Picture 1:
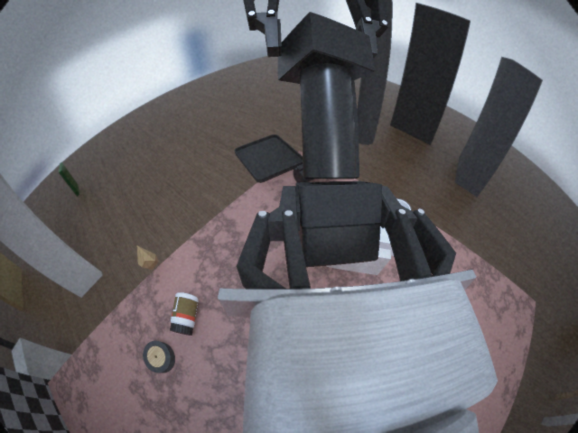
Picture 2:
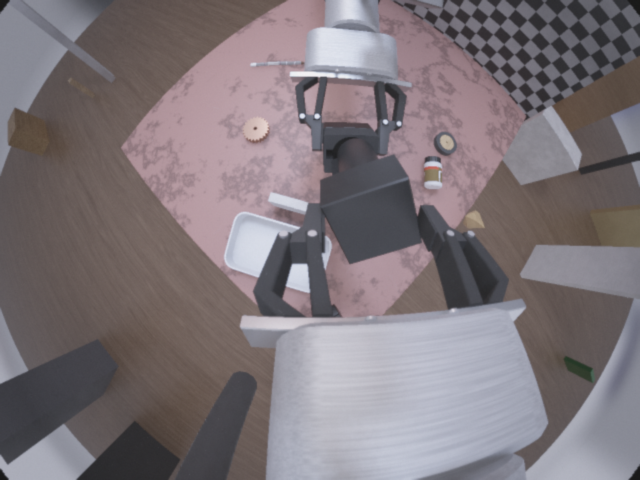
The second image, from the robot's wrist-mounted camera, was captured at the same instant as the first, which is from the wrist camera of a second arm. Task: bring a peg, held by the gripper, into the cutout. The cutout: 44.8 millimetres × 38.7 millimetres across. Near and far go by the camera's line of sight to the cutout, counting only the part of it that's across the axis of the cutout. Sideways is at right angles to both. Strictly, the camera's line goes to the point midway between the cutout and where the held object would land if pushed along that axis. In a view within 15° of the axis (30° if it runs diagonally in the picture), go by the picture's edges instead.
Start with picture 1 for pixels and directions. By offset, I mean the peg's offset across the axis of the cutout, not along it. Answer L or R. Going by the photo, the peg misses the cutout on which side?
L

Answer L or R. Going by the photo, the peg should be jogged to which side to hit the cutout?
R

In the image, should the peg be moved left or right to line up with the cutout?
Right
